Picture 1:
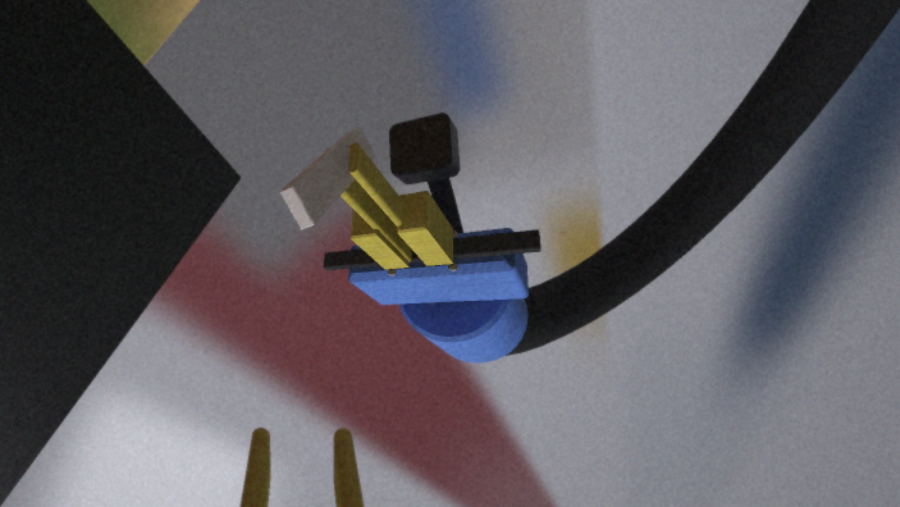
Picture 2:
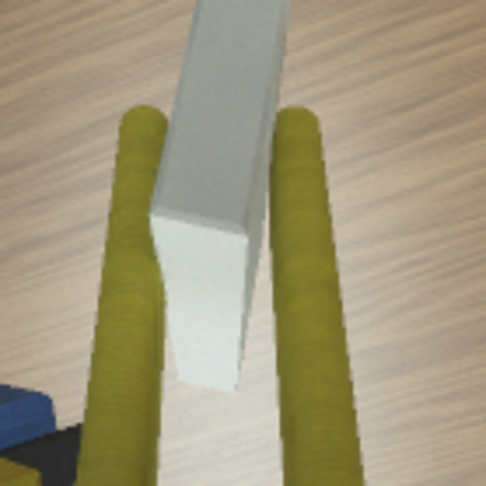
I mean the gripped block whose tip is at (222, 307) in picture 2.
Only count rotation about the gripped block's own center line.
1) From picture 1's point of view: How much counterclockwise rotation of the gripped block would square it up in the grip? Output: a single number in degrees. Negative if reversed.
-12

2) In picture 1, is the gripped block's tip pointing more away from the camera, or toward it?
toward

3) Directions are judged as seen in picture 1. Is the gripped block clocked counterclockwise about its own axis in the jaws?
yes

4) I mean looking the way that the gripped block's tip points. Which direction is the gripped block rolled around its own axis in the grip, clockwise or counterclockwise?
clockwise
